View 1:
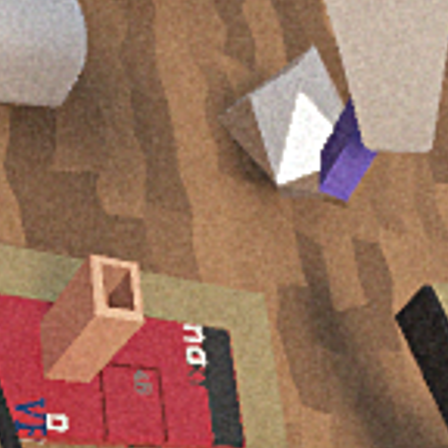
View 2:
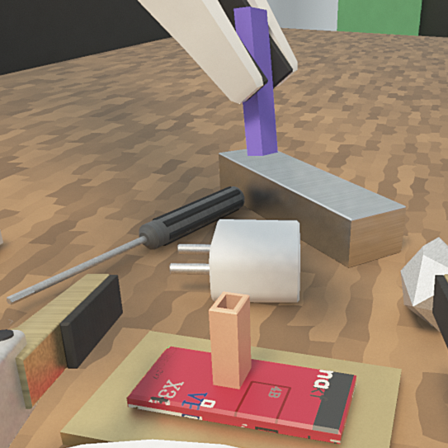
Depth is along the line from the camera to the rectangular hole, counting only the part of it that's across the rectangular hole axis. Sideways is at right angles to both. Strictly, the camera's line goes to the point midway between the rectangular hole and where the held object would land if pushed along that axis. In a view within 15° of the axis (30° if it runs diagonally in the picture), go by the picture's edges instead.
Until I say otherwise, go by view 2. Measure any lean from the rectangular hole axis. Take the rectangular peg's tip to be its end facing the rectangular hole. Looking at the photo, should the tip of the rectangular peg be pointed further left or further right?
It should be pointed further left.

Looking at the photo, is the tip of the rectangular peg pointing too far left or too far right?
It's pointing too far right.

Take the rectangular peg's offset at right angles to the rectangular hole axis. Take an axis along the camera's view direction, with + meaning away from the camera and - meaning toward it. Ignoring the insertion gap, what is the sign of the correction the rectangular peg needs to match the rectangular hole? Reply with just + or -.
+

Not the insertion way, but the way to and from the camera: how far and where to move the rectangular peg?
8.2 mm farther from the camera

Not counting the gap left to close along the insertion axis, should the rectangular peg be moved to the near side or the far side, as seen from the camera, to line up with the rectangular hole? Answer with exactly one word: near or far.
far

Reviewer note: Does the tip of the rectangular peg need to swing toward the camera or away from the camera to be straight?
The tip needs to swing 10° away from the camera.

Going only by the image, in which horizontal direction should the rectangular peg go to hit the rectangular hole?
Leftward
